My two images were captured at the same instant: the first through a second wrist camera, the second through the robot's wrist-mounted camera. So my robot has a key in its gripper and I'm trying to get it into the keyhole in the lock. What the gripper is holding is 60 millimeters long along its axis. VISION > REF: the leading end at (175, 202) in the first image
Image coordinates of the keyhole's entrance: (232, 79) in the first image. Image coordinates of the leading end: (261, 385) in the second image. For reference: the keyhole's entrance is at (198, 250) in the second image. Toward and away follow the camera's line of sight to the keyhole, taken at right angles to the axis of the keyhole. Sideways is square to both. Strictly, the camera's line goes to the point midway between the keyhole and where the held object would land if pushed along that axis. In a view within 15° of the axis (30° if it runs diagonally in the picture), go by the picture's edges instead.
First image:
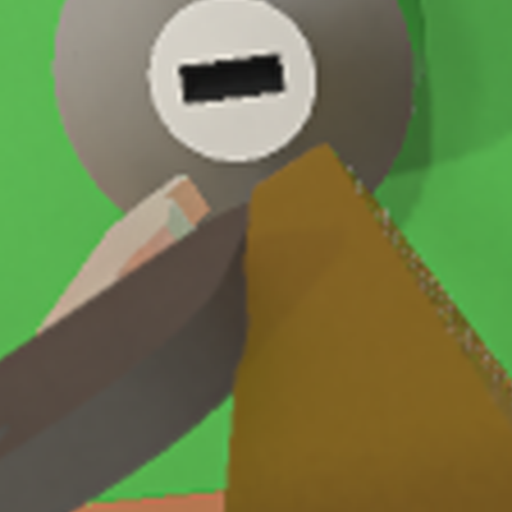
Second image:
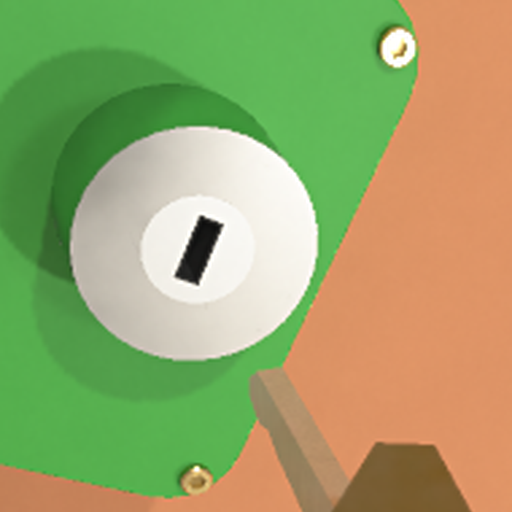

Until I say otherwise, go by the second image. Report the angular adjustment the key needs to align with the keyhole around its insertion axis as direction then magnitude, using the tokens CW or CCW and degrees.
CW 26
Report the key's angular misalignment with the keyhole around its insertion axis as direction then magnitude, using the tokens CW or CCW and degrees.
CCW 26
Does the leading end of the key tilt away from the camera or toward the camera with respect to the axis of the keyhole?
Toward
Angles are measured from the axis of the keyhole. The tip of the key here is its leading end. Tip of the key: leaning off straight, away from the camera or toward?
Toward
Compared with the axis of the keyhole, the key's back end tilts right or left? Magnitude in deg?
Right, 1 degree
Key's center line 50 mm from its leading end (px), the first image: (19, 451)
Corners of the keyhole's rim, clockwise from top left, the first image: (177, 65), (280, 52), (286, 92), (184, 105)
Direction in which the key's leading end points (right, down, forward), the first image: [0.12, -0.33, 0.94]
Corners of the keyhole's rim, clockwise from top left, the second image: (199, 214), (224, 223), (198, 285), (173, 277)
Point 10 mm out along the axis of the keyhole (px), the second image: (218, 288)
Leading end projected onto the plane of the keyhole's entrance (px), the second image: (192, 252)
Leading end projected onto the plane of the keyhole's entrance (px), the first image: (239, 86)
